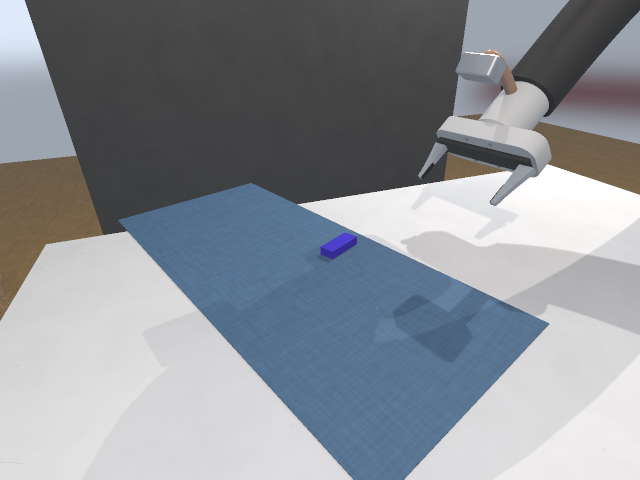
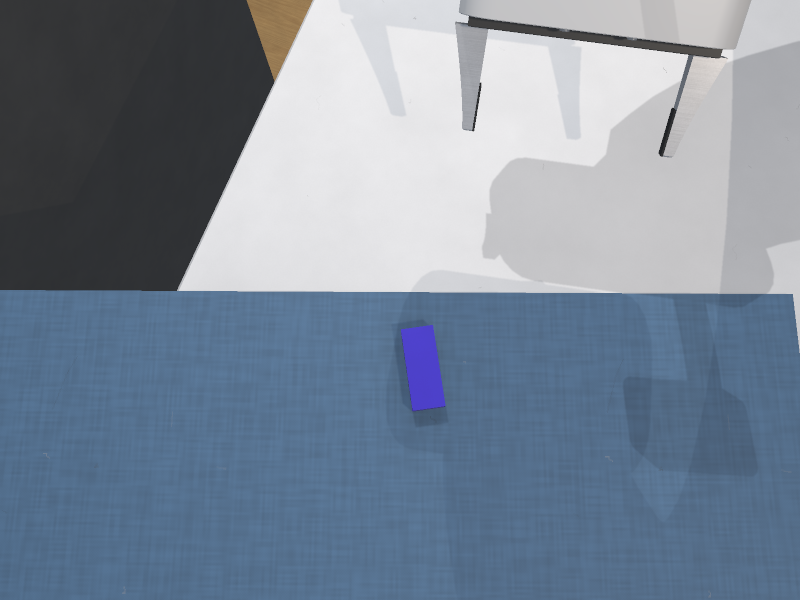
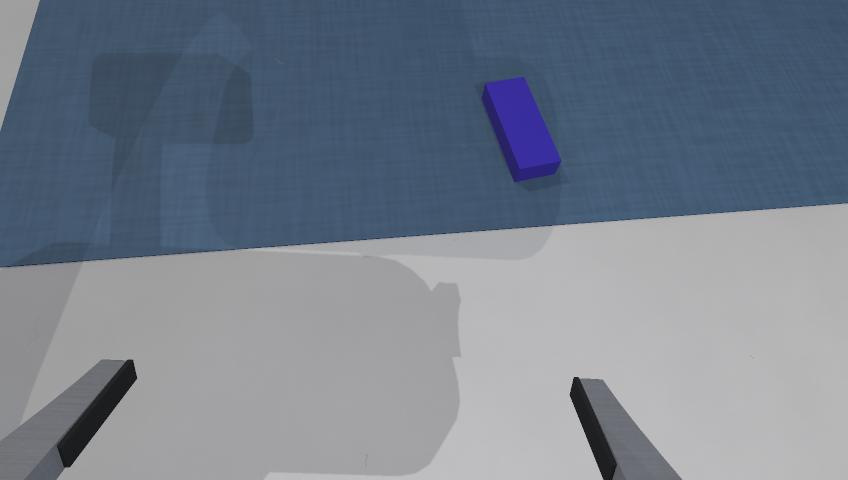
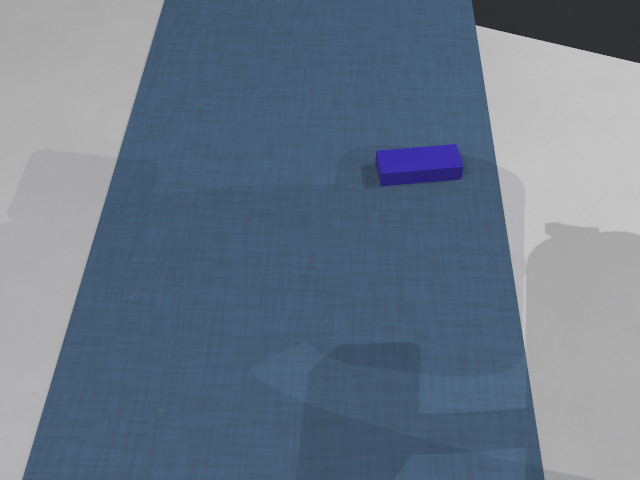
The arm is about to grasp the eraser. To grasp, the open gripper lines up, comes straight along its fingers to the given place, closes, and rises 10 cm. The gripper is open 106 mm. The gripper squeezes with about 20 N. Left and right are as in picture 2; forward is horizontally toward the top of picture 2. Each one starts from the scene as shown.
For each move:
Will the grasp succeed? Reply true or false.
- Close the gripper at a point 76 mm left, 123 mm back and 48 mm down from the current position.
false
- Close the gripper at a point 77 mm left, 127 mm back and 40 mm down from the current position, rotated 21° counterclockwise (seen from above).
false
